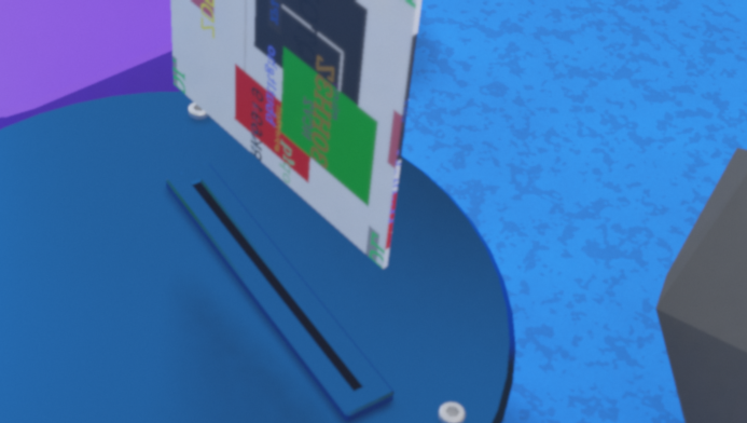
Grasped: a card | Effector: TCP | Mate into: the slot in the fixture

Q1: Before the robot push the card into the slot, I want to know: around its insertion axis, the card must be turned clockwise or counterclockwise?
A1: Clockwise
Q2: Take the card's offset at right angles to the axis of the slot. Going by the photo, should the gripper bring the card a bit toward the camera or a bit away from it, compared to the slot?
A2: A bit toward the camera, 2 mm.
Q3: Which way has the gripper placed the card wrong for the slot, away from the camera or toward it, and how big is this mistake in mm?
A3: Away from the camera, 2 mm.
